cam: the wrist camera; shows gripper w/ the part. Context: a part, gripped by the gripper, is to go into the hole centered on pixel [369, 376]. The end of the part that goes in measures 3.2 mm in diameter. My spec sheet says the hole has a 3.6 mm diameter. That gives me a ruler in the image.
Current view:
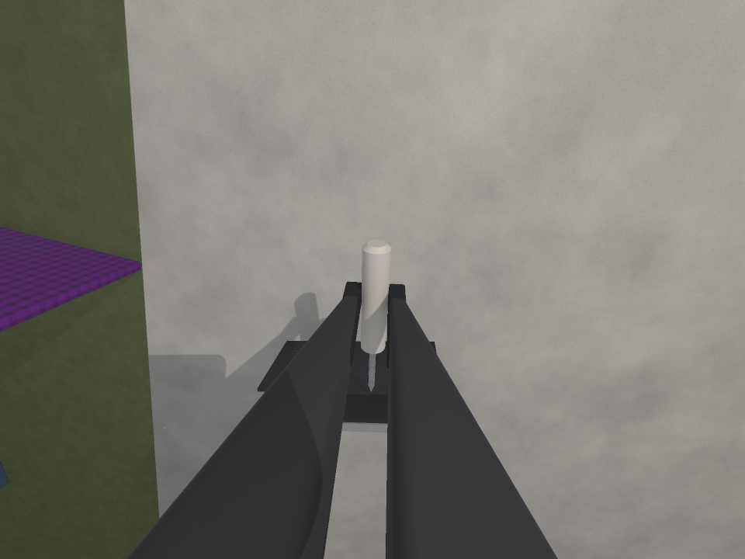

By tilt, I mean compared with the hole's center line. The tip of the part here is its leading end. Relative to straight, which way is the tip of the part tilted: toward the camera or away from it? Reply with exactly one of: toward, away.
away
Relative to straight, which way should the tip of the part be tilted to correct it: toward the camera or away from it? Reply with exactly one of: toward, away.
toward
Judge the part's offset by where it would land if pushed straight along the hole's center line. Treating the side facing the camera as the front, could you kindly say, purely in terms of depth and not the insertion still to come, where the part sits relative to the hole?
In front of it
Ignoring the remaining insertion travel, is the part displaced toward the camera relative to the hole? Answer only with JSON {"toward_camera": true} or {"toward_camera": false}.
{"toward_camera": true}
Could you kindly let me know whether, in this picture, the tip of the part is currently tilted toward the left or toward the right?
The tip is tilted toward the left.
